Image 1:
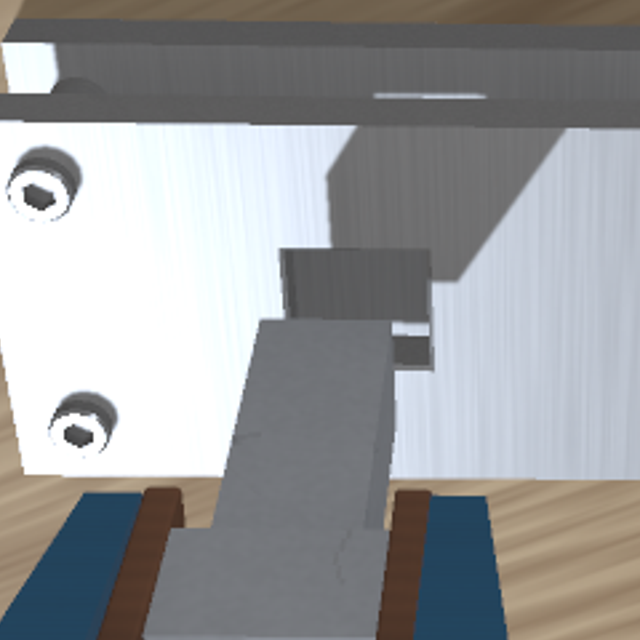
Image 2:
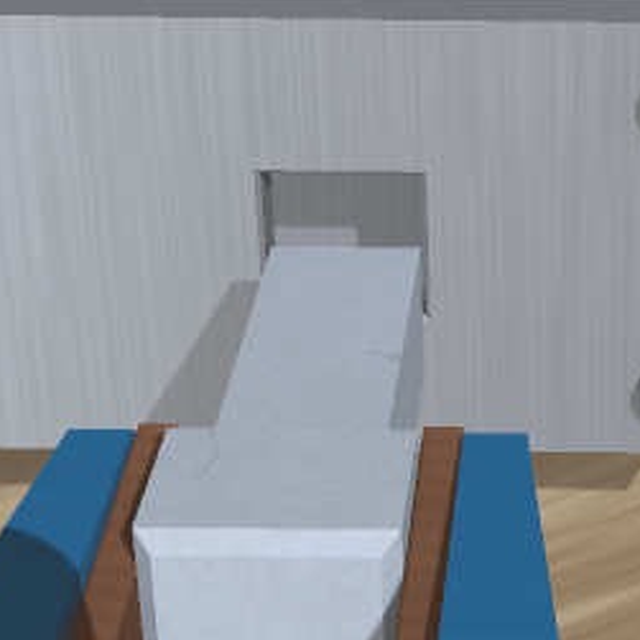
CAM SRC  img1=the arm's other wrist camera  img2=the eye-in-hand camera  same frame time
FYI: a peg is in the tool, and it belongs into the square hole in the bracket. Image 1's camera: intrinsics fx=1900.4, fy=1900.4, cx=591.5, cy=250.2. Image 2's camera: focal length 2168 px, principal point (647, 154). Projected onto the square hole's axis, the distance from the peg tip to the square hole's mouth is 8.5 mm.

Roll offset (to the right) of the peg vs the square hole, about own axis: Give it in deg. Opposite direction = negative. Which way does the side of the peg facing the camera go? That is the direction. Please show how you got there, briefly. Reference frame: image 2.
Across its tip, its midline runs from (276, 310) to (422, 312)
Matched to the square hole, that would run from (276, 310) to (422, 312)
So it's rolled about 0°
=> 0

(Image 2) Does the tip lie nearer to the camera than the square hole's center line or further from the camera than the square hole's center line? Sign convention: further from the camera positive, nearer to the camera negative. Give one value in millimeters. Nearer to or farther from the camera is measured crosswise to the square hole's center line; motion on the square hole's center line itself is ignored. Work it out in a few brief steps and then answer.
Image 2: tip at (349, 311), square hole at (343, 247)
Image 1: tip at (329, 371), square hole at (358, 310)
Let g be the gap along the axis, d the offset away from image 2's camera, and s the offset to the right in image 2
s ≈ 1.4 mm
In image 2 it looks 4.1 mm out along the axis: 0.48 g + 0.88 d - 0.01 s = 4.1
In image 1 it looks 4.9 mm out along the axis: 0.58 g - 0.81 d - 0.05 s = 4.9
Solving: g = 8.6 mm, d = 0.0 mm
=> 0.0

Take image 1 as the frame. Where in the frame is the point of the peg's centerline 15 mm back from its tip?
(306, 503)

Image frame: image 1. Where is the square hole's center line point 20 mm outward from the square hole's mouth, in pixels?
(331, 474)

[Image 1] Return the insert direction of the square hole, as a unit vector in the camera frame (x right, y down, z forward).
[-0.01, -0.55, 0.84]

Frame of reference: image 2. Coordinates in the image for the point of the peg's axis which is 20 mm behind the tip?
(310, 480)

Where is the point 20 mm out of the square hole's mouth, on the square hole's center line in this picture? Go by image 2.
(306, 397)

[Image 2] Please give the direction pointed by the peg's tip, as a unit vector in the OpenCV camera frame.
[-0.01, -0.43, 0.91]

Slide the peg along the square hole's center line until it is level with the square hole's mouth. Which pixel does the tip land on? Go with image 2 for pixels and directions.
(363, 252)

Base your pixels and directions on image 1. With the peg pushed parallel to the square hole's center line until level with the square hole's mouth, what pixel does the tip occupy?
(340, 307)
